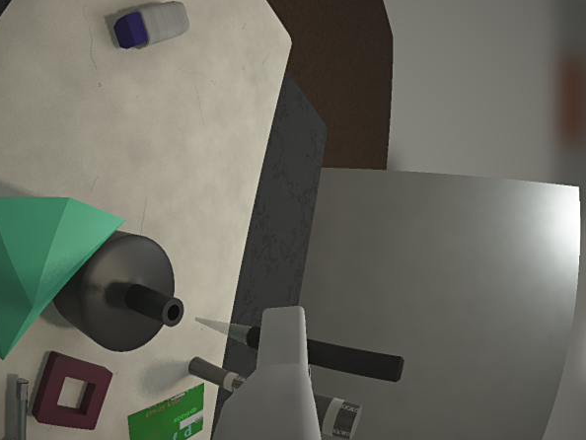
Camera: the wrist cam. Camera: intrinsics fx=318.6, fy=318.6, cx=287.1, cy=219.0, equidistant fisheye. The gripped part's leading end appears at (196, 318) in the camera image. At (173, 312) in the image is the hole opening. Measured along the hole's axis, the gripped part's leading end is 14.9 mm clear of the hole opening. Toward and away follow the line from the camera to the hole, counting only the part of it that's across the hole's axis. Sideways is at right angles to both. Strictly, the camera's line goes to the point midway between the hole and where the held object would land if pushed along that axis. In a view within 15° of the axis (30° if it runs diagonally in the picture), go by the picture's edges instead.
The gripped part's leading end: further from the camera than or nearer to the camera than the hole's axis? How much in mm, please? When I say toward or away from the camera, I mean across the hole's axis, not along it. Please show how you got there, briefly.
Tip at (196, 318), hole at (173, 312)
Gap along the axis ≈ 14.9 mm
Pushed straight in, it lands at (170, 309)
Its miss has a component of 3.7 px nearer to the camera
Scale that way ≈ 1.59 px/mm
Offset = 3.7 / 1.59 = 2.3 mm
Answer: 2.3 mm nearer
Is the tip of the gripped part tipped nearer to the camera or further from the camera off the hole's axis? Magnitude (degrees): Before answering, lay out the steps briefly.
Tip at (196, 318)
50 mm back along its center line: (312, 352)
If it were straight, that would be at (312, 355)
The difference has a component of 1.4 px nearer to the camera
At about 0.93 px/mm, that's 1.4 / 0.93 = 1.5 mm
Its tail end leans asin(1.5 / 50) = 2° that way, so its tip points further from the camera
Answer: 2° further
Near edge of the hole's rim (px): (168, 310)
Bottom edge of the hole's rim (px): (170, 320)
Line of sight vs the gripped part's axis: 49°
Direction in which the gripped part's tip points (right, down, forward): [-0.88, -0.06, 0.46]
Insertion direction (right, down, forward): [-0.89, -0.09, 0.45]
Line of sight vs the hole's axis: 47°
